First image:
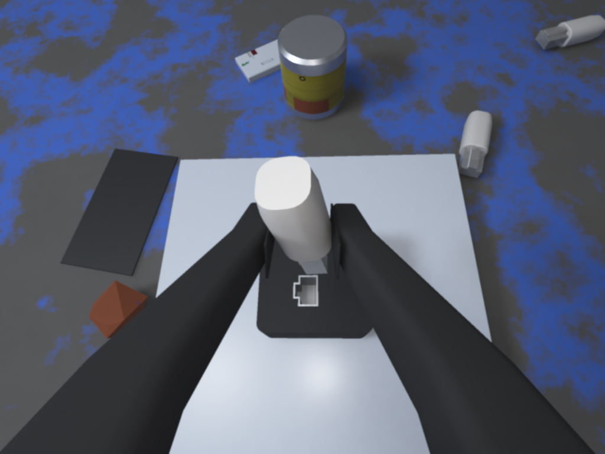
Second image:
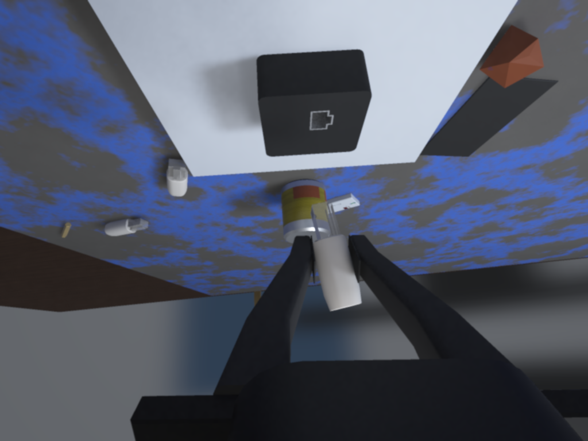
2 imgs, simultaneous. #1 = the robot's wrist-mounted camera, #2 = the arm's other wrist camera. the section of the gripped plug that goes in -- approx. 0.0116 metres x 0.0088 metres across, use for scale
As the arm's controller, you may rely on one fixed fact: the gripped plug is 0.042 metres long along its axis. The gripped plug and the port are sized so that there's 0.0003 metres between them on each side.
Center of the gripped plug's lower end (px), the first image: [317, 256]
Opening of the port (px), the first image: [308, 290]
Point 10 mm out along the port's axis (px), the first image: [307, 284]
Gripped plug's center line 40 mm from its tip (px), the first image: [285, 188]
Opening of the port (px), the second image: [319, 120]
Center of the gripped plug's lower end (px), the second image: [318, 207]
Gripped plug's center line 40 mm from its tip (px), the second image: [343, 301]
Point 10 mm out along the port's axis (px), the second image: [321, 138]
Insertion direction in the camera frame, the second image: [-0.07, -0.93, 0.35]
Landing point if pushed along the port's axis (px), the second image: [309, 122]
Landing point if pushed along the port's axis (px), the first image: [318, 288]
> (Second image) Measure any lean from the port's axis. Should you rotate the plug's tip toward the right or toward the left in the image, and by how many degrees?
Toward the right, 9°
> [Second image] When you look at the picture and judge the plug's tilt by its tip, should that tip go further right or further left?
The tip should go further right.
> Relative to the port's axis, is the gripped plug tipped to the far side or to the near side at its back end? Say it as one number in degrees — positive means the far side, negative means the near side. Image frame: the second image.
5
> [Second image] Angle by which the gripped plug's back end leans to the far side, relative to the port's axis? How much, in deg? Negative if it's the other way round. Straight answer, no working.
5
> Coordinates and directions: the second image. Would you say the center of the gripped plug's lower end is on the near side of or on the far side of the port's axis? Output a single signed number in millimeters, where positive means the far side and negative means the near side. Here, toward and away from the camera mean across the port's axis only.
0.2
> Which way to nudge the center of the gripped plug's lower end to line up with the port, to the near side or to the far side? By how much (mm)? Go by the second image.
Near side, 0.2 mm
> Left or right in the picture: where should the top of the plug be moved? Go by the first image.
Right
